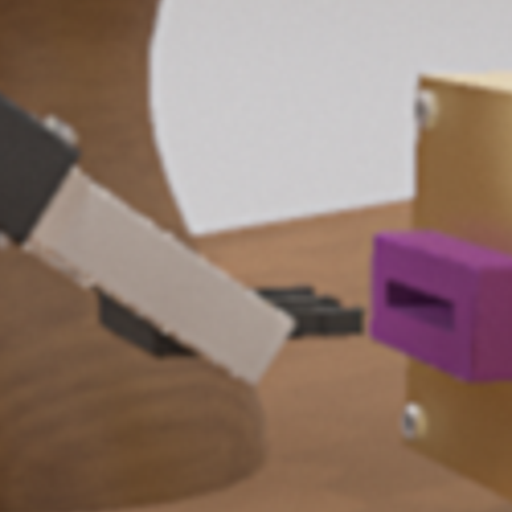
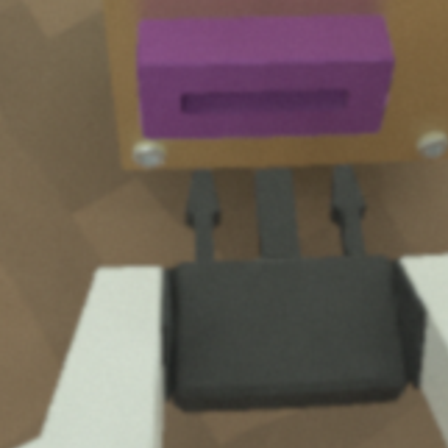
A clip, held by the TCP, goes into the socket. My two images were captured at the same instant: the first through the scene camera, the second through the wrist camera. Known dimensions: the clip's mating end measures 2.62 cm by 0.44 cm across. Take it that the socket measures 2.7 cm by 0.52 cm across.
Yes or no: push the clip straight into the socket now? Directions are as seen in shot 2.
Yes. It's lined up and straight, so slide it straight in.
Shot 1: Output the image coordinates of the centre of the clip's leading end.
(336, 309)
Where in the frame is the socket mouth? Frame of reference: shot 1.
(419, 305)
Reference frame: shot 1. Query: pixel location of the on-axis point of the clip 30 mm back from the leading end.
(160, 319)
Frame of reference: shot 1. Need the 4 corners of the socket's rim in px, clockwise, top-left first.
(386, 276), (455, 302), (454, 335), (385, 307)
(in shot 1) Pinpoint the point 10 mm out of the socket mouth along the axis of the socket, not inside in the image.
(363, 308)
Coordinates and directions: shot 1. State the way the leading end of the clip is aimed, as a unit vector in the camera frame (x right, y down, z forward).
[0.94, -0.09, 0.32]
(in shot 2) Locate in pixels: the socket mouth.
(265, 102)
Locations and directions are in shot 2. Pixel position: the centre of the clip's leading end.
(272, 175)
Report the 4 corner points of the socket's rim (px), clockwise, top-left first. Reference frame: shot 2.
(180, 93), (350, 88), (346, 110), (181, 114)
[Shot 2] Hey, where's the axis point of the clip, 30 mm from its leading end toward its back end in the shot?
(288, 359)
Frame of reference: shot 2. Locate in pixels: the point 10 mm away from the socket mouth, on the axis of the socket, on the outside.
(270, 151)
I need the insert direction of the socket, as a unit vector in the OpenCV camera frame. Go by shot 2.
[-0.02, -0.71, 0.71]
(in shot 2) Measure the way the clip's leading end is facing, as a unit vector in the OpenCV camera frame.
[-0.02, -0.71, 0.71]
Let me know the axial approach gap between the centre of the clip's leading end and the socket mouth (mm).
14.7 mm
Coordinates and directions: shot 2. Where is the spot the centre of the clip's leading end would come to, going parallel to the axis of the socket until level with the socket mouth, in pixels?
(265, 102)
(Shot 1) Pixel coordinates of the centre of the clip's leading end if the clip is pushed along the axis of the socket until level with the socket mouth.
(419, 305)
